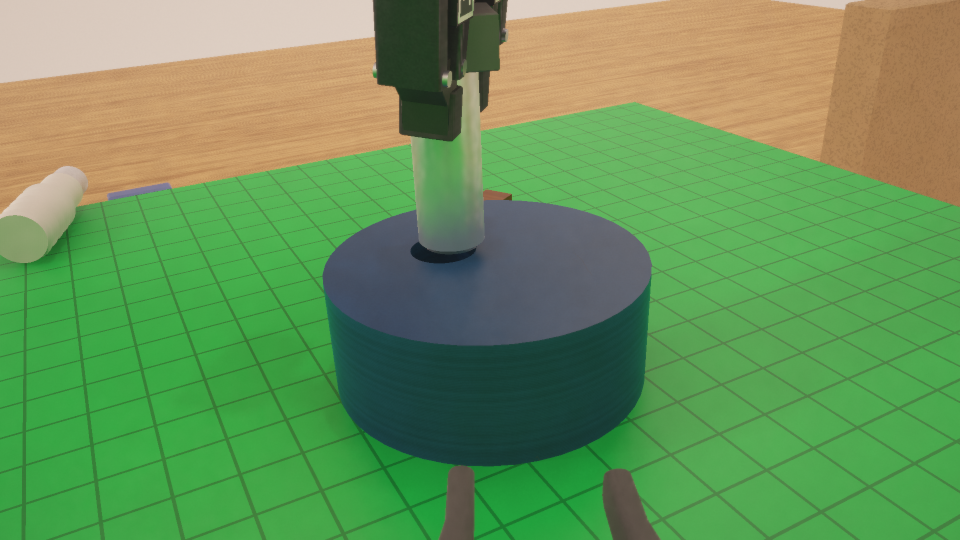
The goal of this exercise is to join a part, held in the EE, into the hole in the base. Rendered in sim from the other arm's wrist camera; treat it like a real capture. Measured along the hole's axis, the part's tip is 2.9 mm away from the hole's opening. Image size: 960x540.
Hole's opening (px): [443, 248]
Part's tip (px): [452, 242]
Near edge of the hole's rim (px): [444, 263]
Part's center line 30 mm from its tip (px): [447, 162]
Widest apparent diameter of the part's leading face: 55 px
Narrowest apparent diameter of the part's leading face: 23 px
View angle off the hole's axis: 65 deg
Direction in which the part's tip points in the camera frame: [0.04, 0.89, 0.44]
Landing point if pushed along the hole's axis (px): [452, 249]
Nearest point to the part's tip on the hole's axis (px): [442, 241]
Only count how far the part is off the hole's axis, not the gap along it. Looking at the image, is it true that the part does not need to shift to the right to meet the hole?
Yes
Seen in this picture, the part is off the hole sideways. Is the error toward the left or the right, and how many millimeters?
Toward the right, 3.3 mm
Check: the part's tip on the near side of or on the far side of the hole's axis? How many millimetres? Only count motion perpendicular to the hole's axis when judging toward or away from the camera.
Near side, 1.2 mm
